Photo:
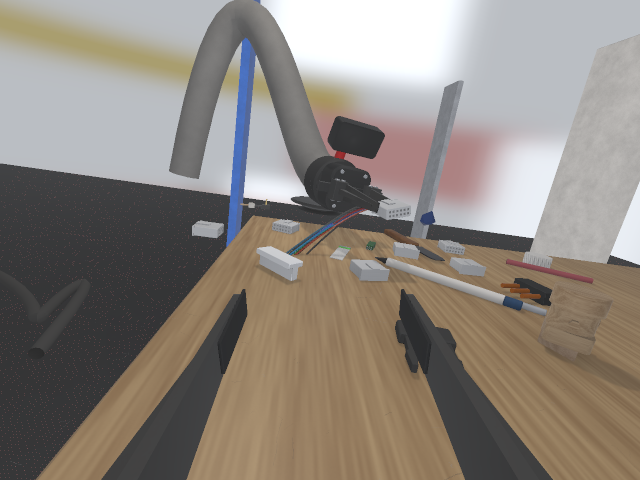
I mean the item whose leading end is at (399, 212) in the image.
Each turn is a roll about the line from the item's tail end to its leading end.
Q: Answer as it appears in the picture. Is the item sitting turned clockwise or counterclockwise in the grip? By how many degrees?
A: Counterclockwise, 17°
